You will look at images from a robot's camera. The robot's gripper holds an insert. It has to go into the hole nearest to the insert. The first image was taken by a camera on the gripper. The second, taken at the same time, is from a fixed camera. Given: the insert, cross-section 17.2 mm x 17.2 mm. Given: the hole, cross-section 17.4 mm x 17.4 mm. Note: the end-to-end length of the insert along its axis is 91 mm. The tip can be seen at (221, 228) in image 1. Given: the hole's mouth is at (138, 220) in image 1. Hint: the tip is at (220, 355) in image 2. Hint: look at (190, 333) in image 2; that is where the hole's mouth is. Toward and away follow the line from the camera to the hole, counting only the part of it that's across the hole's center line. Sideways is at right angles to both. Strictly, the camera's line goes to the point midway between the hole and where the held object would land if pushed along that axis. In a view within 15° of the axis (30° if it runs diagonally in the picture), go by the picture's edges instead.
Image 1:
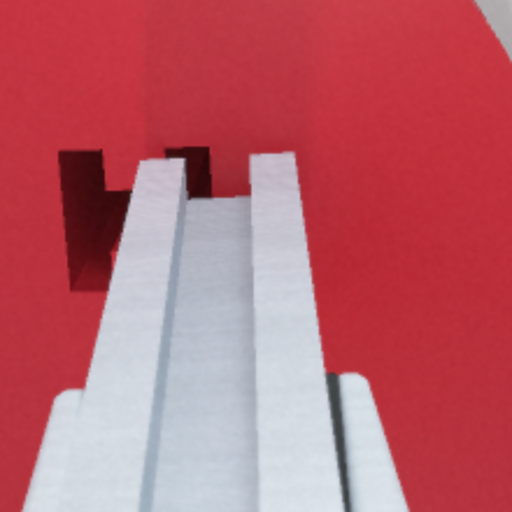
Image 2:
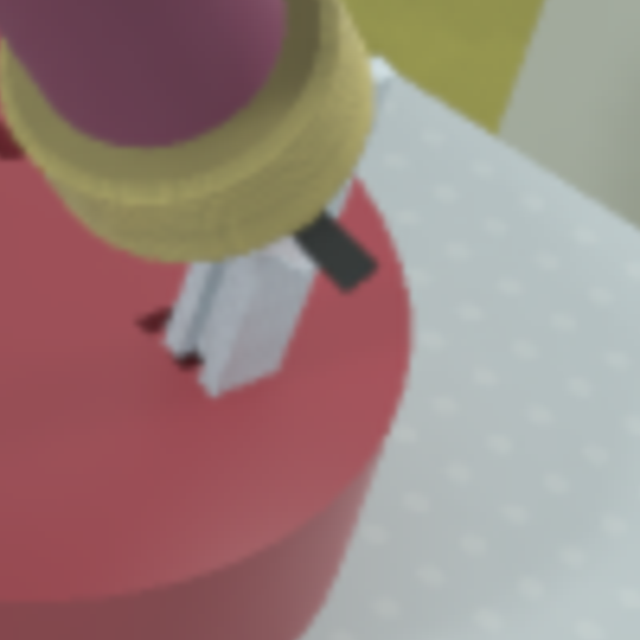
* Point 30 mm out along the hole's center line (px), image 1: (87, 333)
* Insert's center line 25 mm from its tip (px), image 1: (218, 326)
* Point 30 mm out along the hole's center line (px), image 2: (218, 234)
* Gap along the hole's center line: 0.002 m
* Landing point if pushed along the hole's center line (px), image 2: (217, 362)
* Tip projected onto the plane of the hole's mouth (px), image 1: (223, 221)
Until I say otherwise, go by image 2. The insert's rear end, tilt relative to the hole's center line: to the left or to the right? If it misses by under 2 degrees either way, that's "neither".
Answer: Right
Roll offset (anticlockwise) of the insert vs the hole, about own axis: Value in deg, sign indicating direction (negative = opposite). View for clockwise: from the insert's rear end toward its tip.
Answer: 0
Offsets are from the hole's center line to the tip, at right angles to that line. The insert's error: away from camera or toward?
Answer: Toward the camera.
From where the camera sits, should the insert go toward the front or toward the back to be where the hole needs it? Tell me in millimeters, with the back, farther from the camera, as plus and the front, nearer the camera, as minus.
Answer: +7 mm
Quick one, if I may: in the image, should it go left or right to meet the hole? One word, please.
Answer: left
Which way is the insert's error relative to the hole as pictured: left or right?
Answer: Right
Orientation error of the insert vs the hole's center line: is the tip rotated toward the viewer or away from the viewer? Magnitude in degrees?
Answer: 4 degrees away
